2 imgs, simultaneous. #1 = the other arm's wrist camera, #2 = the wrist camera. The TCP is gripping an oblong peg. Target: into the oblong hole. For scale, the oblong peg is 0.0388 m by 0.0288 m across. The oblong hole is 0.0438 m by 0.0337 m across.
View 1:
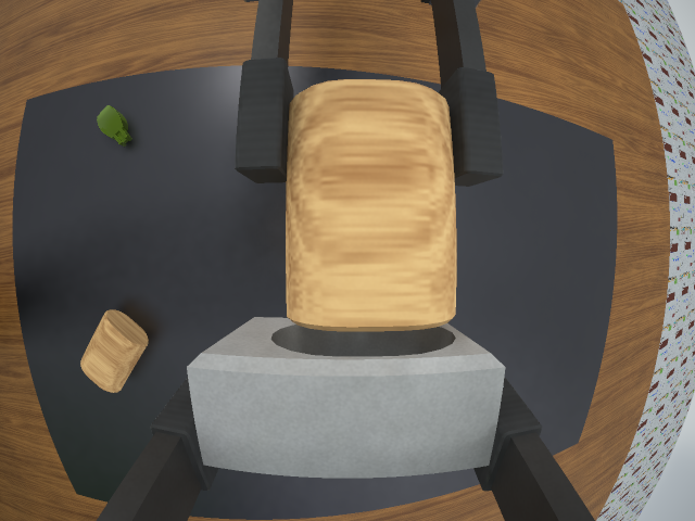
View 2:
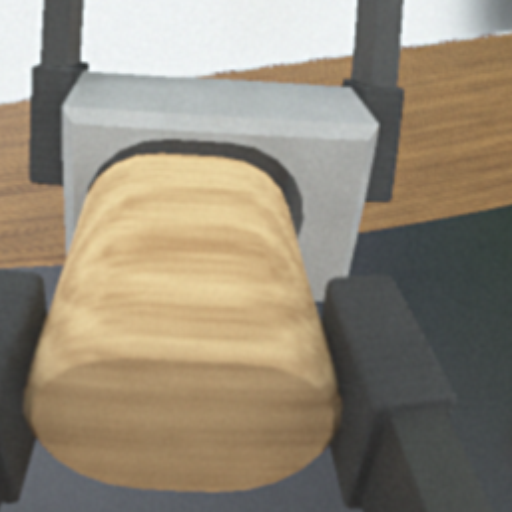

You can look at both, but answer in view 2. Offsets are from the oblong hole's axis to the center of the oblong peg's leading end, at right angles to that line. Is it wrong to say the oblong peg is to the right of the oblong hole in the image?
Yes
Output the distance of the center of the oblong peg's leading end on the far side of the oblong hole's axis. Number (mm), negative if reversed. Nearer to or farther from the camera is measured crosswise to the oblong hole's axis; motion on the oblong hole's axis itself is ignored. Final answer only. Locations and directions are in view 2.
-1.9
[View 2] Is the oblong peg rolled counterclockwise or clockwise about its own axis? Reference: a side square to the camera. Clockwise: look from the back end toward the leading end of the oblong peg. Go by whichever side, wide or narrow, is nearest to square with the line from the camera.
Clockwise
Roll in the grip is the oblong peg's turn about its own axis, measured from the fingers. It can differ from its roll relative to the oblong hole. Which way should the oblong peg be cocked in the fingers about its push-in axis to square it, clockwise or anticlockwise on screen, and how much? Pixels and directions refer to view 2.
anticlockwise, 2.8°
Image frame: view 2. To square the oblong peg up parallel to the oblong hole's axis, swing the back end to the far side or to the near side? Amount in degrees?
0.1° to the near side
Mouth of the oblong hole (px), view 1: [363, 334]
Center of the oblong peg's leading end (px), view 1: [371, 318]
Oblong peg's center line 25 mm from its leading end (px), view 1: [370, 209]
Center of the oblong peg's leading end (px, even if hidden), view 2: [186, 221]
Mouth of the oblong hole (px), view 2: [194, 217]
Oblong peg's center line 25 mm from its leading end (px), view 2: [184, 303]
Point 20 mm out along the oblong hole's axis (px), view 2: [194, 277]
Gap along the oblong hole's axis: 4.4 mm
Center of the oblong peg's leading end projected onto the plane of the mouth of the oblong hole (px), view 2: [186, 209]
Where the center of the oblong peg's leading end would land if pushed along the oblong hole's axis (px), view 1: [371, 336]
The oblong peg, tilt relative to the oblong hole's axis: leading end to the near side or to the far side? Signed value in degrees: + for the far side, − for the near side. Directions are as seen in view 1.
0.0
